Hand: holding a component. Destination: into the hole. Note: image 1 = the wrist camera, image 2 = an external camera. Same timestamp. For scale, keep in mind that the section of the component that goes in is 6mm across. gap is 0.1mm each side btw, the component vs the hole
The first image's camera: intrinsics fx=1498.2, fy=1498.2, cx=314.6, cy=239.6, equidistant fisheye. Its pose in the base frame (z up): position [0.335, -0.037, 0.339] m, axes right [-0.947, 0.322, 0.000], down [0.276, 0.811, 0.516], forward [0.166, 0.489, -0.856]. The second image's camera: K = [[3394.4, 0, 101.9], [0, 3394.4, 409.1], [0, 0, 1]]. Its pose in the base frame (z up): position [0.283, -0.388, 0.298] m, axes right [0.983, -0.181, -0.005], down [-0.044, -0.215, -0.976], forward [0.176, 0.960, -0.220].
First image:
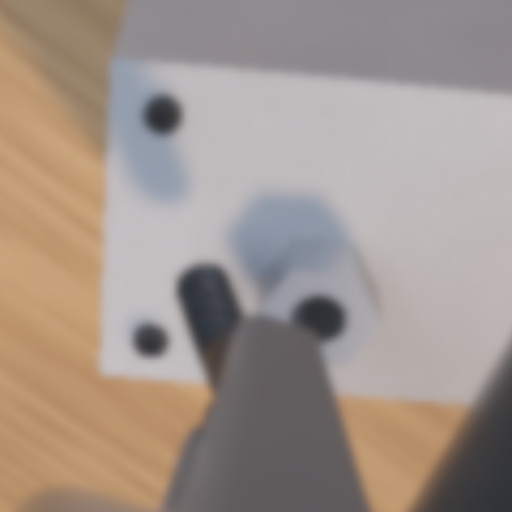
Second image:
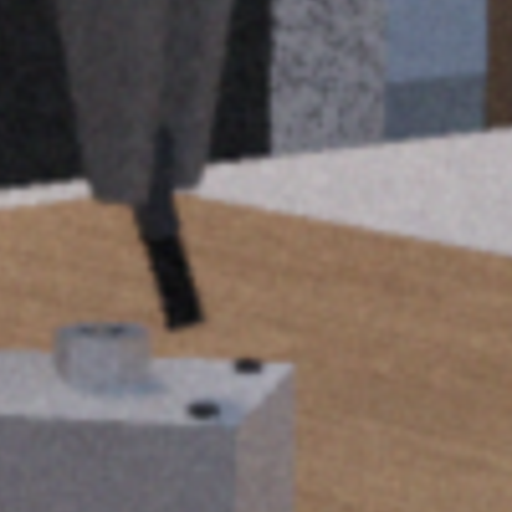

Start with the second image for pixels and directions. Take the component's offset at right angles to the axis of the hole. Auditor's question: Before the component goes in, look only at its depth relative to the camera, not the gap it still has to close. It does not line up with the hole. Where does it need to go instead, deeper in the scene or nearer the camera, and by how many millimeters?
Deeper in the scene, 7 mm

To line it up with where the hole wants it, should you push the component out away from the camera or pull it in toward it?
Push out

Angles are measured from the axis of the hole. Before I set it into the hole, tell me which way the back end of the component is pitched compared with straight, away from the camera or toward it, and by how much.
Away from the camera by 6°

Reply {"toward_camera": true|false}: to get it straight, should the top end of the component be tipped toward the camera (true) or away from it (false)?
{"toward_camera": true}

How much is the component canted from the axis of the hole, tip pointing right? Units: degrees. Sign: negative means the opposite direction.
16

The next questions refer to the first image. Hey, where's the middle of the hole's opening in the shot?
[318, 319]

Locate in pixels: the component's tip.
[201, 284]

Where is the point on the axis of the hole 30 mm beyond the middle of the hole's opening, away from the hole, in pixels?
[319, 510]

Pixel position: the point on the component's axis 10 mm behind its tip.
[224, 343]

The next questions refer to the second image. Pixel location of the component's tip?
[187, 326]

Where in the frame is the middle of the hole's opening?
[103, 330]

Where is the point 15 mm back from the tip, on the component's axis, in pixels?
[156, 216]

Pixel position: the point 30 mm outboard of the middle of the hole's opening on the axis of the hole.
[102, 105]

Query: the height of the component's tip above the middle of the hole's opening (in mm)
2 mm

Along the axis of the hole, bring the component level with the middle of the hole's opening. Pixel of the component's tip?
[187, 341]

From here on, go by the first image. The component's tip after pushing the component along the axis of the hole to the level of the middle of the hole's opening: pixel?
[202, 274]

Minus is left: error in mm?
-12 mm

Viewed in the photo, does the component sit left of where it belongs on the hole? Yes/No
Yes
